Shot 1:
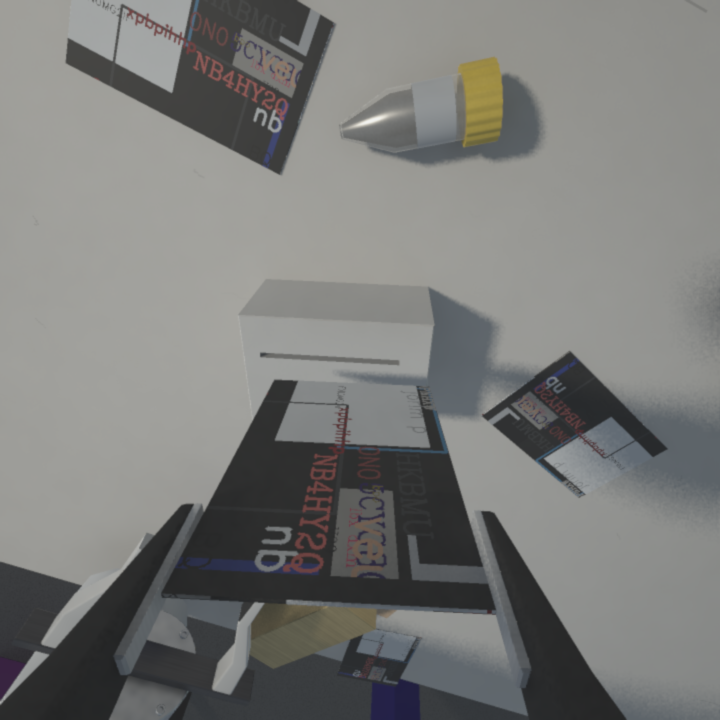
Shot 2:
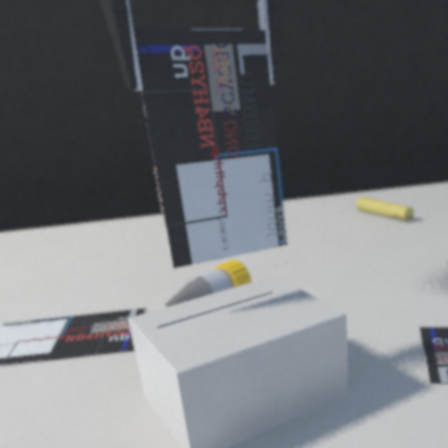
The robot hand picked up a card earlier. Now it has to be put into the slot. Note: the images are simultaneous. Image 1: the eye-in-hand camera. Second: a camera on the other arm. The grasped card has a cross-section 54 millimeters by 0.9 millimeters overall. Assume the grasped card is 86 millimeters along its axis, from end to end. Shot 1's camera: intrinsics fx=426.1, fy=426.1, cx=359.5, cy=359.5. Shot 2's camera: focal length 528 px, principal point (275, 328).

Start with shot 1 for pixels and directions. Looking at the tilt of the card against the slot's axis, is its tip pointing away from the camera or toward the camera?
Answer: Away
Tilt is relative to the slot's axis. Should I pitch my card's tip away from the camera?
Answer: No.
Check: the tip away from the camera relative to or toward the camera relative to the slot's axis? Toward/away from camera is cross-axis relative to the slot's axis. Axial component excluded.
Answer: Toward
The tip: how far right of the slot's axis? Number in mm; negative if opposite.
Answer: 10.1
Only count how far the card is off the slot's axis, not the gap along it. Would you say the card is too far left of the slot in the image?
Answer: No
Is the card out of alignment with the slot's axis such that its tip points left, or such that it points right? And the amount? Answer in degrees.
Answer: Left, 1°
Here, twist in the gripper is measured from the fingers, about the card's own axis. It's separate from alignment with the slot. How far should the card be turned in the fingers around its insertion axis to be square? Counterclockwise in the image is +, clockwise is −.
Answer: 2°
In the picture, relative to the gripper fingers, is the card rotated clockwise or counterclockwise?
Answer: It's rotated clockwise.
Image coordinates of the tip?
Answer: (351, 383)
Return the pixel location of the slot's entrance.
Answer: (329, 358)
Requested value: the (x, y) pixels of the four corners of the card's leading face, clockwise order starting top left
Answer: (278, 379), (425, 386), (425, 388), (278, 381)
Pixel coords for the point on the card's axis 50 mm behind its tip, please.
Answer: (342, 470)
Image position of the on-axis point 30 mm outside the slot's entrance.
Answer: (316, 404)
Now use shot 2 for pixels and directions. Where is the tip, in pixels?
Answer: (233, 256)
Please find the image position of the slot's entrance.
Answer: (218, 308)
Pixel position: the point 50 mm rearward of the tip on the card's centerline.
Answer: (215, 131)
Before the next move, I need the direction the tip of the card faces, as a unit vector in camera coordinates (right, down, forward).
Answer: [0.11, 0.94, 0.31]
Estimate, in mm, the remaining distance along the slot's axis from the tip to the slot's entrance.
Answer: 20.5 mm
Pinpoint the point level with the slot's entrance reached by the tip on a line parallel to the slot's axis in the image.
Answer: (237, 300)
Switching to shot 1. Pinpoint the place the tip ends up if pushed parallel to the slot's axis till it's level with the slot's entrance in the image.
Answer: (356, 354)
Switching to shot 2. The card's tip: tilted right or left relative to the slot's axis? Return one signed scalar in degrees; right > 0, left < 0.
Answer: 1
